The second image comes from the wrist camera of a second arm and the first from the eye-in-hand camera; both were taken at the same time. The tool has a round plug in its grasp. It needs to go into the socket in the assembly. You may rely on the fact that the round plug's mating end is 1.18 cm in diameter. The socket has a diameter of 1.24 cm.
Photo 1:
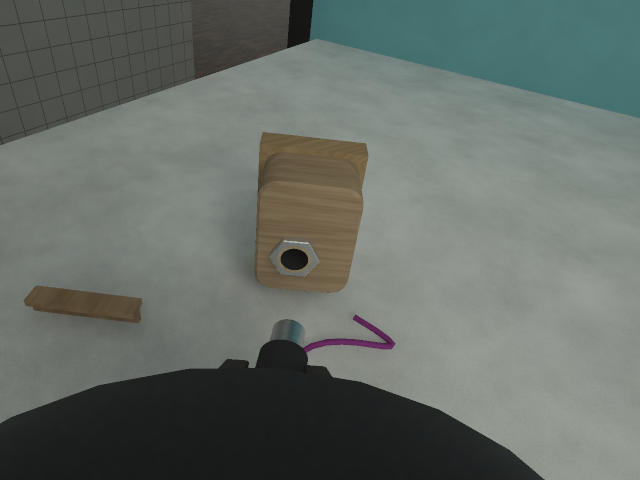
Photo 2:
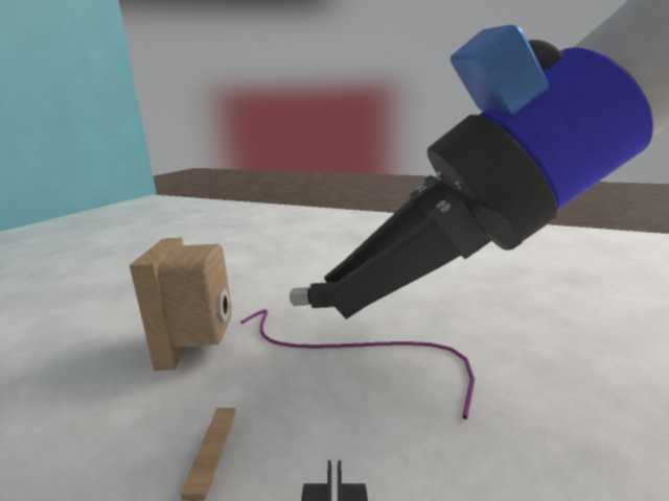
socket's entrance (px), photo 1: (294, 259)
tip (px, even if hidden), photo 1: (289, 328)
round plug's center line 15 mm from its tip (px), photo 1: (283, 359)
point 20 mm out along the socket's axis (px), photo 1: (292, 290)
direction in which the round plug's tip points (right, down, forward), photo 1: [0.10, -0.53, 0.84]
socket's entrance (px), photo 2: (225, 305)
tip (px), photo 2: (290, 297)
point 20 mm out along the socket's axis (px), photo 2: (255, 303)
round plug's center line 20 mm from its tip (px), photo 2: (320, 295)
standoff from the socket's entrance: 43.1 mm
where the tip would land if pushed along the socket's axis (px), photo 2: (224, 300)
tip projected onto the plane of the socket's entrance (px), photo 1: (295, 253)
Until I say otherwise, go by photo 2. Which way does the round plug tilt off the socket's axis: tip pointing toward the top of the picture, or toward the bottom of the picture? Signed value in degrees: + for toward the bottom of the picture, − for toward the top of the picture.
1.1
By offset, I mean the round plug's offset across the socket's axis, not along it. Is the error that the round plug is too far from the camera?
No
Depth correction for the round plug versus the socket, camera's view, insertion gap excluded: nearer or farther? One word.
farther
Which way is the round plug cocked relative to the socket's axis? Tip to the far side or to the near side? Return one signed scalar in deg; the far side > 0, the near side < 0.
7.0
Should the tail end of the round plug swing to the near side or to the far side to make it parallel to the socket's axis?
far side
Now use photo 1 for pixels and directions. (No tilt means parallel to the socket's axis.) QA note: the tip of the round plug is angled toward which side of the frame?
Right
